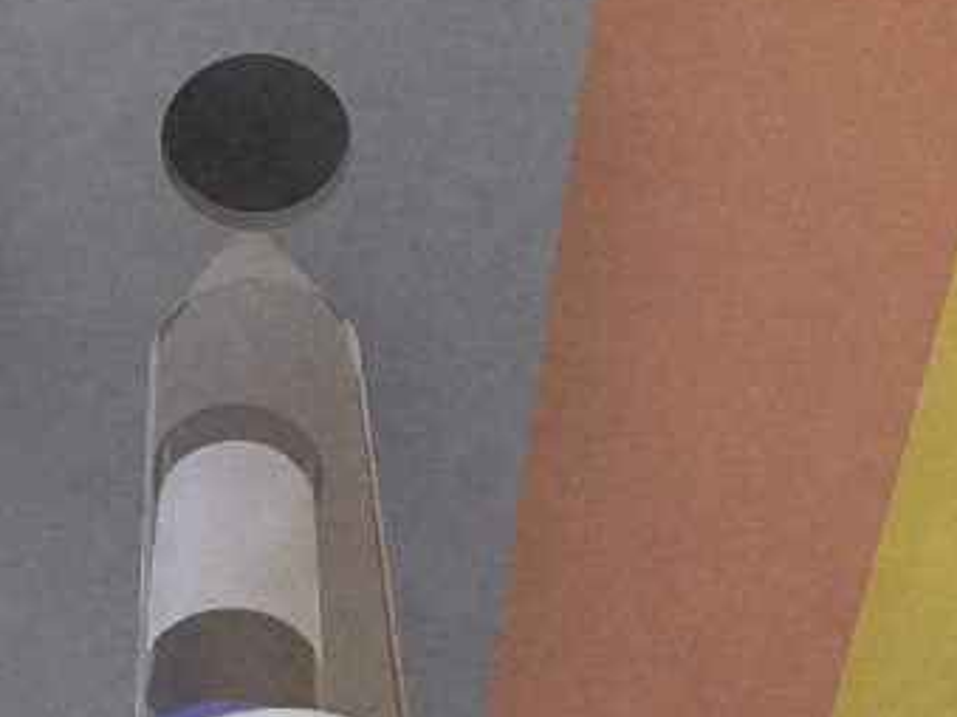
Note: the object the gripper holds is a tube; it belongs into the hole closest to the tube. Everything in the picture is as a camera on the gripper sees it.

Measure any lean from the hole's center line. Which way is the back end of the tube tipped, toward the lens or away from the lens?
Away from the lens
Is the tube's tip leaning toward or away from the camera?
It's leaning toward the camera.
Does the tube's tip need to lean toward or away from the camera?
It needs to lean away from the camera.
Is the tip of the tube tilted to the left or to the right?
The tip is tilted to the left.
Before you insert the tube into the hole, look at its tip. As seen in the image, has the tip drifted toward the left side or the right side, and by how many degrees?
The left side, 2 degrees
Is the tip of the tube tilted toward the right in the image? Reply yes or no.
no
